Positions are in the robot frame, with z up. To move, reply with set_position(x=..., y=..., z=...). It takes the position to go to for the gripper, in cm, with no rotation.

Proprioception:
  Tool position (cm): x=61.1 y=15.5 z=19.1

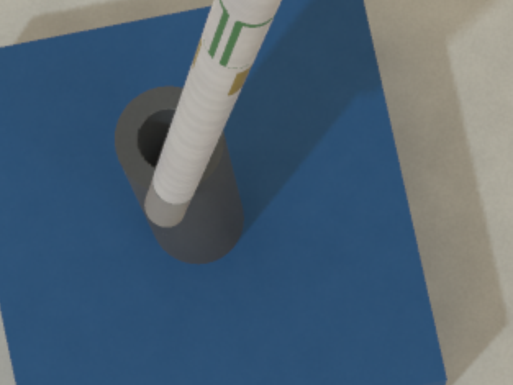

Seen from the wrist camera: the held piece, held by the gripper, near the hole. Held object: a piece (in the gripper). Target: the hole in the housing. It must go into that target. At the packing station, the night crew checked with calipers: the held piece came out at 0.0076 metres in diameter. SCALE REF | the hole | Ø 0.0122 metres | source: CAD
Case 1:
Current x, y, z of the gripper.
x=61.1 y=15.5 z=19.1
